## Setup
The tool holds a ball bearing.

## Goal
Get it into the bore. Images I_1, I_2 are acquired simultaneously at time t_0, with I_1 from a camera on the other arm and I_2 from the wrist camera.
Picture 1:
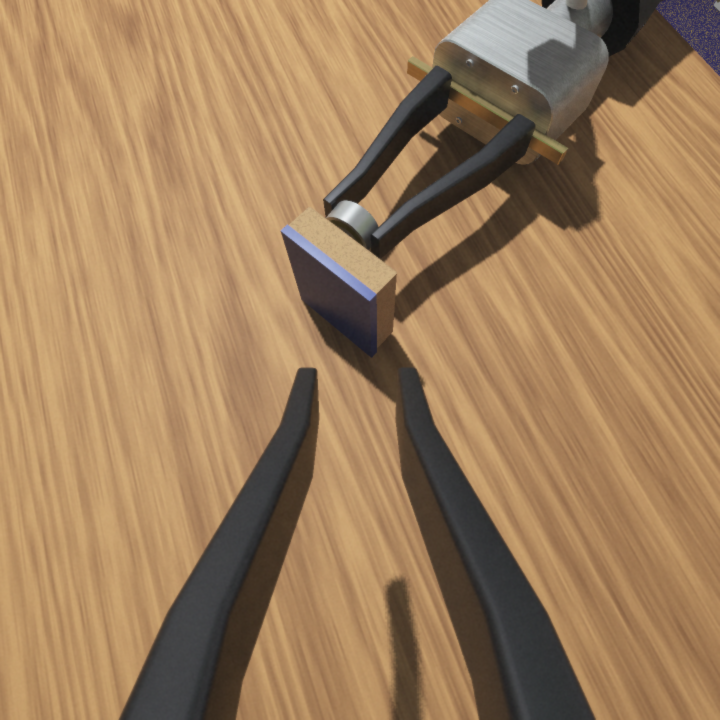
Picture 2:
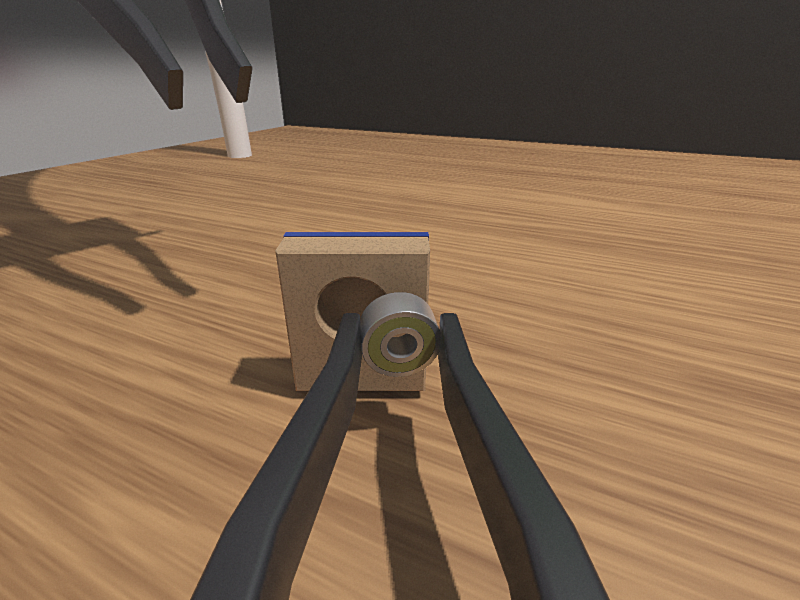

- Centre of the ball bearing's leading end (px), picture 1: [344, 237]
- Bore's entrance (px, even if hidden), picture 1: [356, 266]
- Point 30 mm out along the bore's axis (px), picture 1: [391, 232]
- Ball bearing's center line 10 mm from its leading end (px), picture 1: [354, 225]
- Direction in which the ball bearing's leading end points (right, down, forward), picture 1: [-0.56, 0.76, -0.32]
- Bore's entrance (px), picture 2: [353, 311]
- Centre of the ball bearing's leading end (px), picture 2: [396, 325]
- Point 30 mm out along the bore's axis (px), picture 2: [345, 353]
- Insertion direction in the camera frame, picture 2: [0.00, -0.48, 0.88]
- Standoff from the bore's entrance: 10 mm
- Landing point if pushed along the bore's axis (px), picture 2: [397, 312]
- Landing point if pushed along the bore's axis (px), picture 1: [332, 248]
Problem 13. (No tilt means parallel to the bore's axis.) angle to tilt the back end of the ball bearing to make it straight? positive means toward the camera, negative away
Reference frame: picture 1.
+6°
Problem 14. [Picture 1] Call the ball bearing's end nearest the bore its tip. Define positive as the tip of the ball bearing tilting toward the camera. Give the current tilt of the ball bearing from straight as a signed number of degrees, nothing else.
6
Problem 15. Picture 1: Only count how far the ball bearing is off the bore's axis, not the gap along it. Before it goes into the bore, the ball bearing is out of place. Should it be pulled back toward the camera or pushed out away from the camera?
Pulled back
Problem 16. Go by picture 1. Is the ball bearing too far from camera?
Yes
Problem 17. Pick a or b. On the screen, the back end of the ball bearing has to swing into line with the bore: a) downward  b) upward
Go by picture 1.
a
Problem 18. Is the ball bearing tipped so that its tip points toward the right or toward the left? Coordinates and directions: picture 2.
Its tip points toward the left.
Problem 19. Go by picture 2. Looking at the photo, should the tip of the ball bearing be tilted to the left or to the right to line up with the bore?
To the right.
